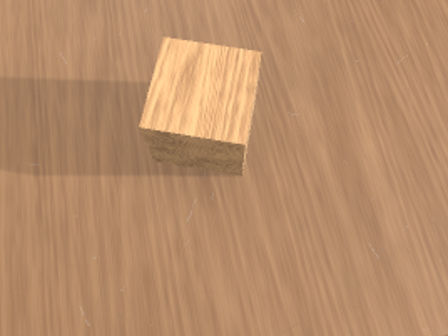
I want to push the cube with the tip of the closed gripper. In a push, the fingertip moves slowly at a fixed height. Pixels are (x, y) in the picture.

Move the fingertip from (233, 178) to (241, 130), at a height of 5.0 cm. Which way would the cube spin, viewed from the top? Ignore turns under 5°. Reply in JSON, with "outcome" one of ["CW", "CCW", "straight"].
{"outcome": "CCW"}
